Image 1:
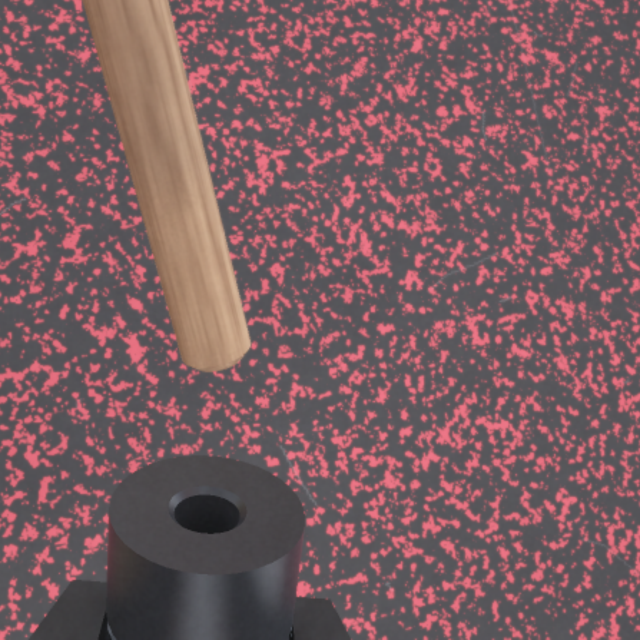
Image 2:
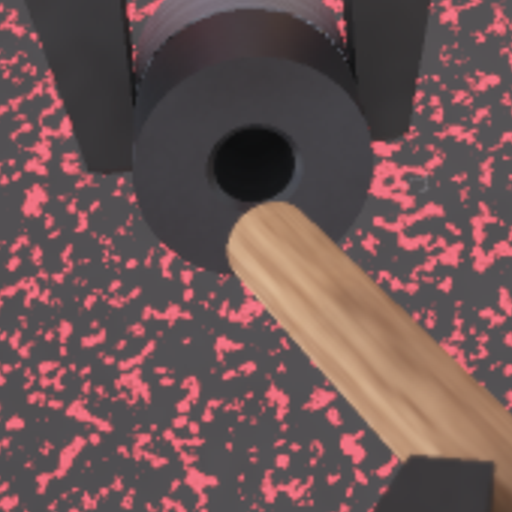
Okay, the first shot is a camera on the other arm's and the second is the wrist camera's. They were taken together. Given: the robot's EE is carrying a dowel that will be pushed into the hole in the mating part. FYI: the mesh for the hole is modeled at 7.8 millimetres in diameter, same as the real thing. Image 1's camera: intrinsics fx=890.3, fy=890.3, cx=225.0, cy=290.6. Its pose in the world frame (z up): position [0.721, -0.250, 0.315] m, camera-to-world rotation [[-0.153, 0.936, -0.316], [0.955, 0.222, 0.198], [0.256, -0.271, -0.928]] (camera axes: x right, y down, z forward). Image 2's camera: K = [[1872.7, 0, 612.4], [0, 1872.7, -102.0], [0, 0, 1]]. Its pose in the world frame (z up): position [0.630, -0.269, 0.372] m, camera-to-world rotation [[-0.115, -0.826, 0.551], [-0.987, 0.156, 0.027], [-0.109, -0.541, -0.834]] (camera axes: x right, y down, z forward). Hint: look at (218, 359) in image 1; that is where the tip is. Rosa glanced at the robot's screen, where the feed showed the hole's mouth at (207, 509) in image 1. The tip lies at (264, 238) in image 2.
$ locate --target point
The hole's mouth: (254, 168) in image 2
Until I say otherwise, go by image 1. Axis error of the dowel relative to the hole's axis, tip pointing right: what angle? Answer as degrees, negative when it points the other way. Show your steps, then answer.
Tip at (218, 359)
30 mm back along its center line: (146, 79)
If it were straight, that would be at (240, 71)
The difference has a component of 94.0 px left
At about 10.71 px/mm, that's 94.0 / 10.71 = 8.8 mm
Its tail end leans asin(8.8 / 30) = 17° that way, so its tip points right
Answer: 17

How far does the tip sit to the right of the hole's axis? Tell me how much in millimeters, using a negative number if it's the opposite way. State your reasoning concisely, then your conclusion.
Tip at (218, 359), hole at (207, 509)
Gap along the axis ≈ 20.6 mm
Pushed straight in, it lands at (206, 521)
Its miss has a component of 0.2 px left
Scale that way ≈ 8.64 px/mm
Offset = 0.2 / 8.64 = 0.0 mm
Answer: 0.0

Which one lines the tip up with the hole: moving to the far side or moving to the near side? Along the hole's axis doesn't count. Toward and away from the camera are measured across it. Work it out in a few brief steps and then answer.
Image 1: tip at (218, 359), hole at (207, 509)
Image 2: tip at (264, 238), hole at (254, 168)
Let g be the gap along the axis, d the offset away from image 1's camera, and s the offset to the right in image 1
s ≈ 0.0 mm
In image 1 it looks 15.4 mm out along the axis: 0.81 g + 0.58 d = 15.4
In image 2 it looks 6.0 mm out along the axis: 0.4 g + 0.92 d - 0.03 s = 6.0
Solving: g = 20.8 mm, d = -2.5 mm
Answer: Far side

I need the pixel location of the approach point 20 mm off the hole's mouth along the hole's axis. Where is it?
(219, 355)

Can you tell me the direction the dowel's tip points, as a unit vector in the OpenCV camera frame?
[0.22, 0.90, 0.37]

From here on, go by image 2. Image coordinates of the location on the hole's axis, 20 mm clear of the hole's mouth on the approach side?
(266, 260)

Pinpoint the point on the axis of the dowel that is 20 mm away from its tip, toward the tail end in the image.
(355, 332)

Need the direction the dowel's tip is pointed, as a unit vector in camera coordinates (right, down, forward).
[-0.50, -0.21, 0.84]

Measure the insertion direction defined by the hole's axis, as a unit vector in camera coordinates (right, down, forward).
[-0.23, -0.26, 0.94]

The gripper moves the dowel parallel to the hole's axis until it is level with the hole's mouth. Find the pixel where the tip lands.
(253, 145)

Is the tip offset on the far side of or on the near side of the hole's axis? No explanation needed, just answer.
Near side

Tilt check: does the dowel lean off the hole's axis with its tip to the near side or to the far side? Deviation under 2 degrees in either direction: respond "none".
none
